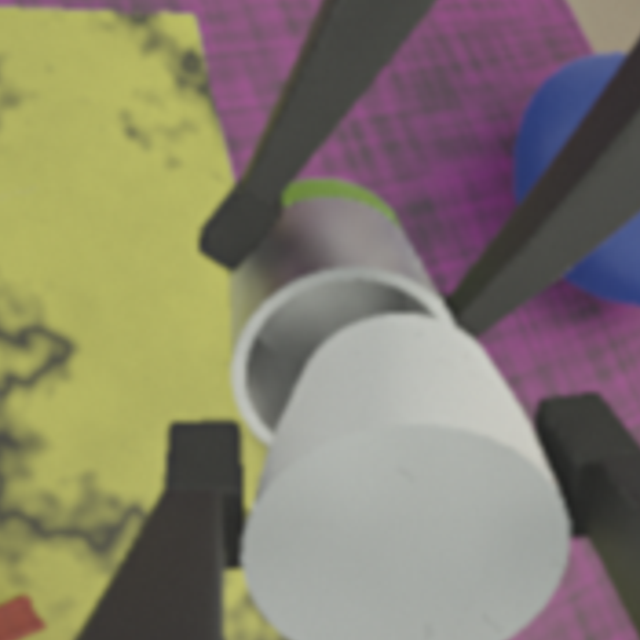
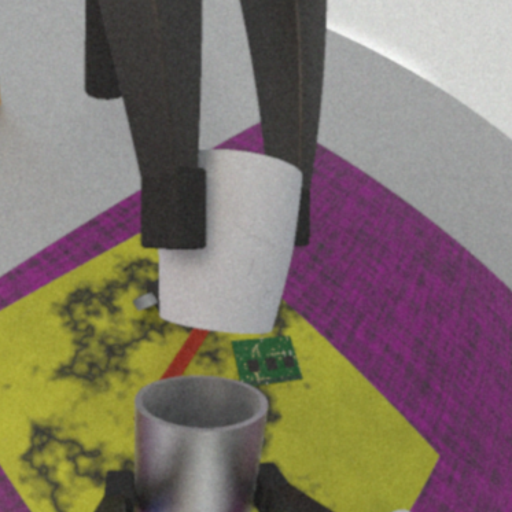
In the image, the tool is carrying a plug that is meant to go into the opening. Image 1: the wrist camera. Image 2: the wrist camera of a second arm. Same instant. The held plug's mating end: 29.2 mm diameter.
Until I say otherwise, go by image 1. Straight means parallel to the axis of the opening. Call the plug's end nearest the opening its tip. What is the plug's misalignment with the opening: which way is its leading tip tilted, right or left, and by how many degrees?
Right, 7 degrees

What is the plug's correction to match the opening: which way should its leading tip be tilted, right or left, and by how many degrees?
Left, 7 degrees

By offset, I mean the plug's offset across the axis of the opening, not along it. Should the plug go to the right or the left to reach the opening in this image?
The left

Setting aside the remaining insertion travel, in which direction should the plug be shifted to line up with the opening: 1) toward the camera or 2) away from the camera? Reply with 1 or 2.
2

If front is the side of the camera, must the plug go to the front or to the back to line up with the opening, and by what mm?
To the back, 4.9 mm.

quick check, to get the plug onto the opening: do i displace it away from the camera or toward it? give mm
away from the camera, 4.9 mm

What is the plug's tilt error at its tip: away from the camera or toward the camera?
The tip is off by 3° away from the camera.

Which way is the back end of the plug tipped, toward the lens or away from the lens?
Toward the lens
